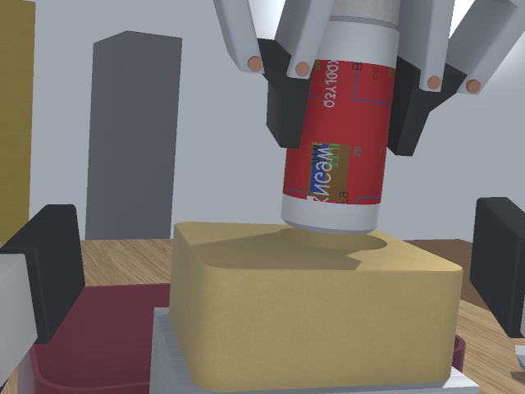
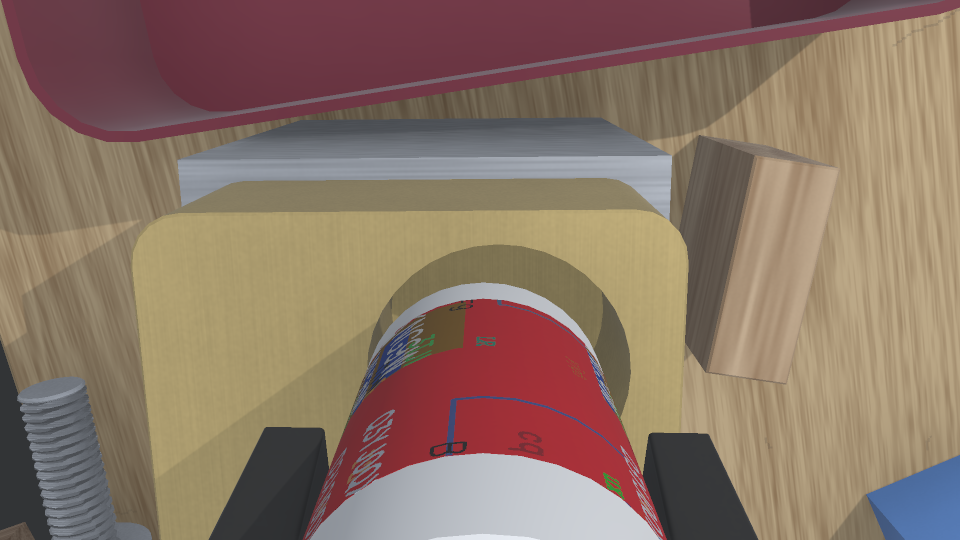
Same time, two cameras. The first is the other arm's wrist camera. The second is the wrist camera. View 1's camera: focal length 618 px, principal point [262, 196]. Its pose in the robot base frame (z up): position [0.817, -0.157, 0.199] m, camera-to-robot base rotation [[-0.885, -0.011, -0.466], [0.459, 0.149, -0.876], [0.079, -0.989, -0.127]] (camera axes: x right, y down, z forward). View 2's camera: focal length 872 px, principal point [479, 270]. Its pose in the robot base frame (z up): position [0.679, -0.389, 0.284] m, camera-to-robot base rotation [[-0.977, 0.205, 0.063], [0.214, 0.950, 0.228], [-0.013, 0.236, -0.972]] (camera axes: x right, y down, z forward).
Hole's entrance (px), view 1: [331, 237]
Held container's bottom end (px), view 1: [328, 226]
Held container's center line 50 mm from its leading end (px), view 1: [342, 86]
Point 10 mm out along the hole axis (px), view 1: [333, 211]
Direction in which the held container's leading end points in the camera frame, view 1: [-0.09, 0.99, 0.13]
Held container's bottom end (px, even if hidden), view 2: [484, 393]
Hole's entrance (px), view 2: [498, 373]
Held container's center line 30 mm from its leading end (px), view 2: [484, 489]
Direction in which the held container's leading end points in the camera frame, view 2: [0.00, -0.24, 0.97]
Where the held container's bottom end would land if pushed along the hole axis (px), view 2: [484, 382]
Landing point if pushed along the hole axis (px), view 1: [327, 238]
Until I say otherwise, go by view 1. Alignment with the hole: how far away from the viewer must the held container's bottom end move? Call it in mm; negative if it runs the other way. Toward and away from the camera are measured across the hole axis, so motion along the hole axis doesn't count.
2.2
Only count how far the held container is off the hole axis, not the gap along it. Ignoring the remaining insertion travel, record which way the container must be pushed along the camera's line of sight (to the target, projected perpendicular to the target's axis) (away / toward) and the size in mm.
Away, 2.2 mm
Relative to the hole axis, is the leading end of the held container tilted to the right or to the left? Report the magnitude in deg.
Left, 0.5°
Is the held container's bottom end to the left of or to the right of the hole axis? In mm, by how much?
Left, 1.5 mm
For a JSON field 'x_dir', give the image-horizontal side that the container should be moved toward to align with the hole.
right
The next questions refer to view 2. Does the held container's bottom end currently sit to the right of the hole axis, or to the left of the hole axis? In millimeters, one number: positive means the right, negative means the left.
-2.2
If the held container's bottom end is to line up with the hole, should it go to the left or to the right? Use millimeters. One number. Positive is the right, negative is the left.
2.2
